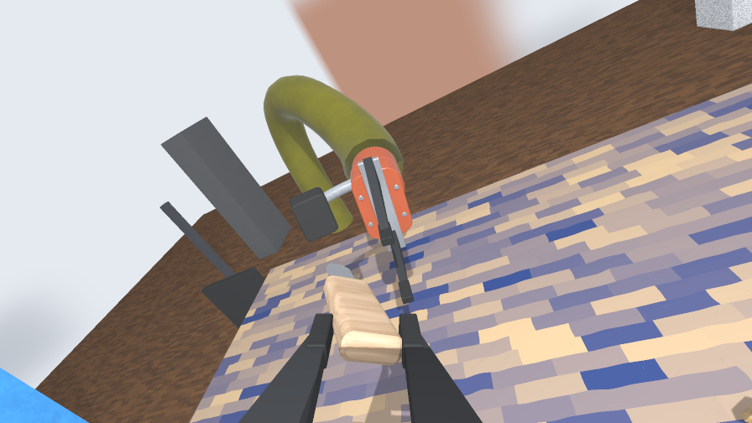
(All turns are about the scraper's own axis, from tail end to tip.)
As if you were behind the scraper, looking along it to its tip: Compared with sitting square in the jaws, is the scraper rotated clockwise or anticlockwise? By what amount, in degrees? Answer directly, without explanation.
Clockwise, 14°
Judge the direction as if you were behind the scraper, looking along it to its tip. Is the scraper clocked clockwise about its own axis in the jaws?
Yes
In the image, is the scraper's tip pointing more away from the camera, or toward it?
Away
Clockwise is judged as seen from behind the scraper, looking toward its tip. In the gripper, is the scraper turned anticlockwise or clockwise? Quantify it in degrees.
Clockwise, 14°
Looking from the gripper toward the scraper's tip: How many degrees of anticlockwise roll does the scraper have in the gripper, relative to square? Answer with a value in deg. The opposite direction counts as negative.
-14
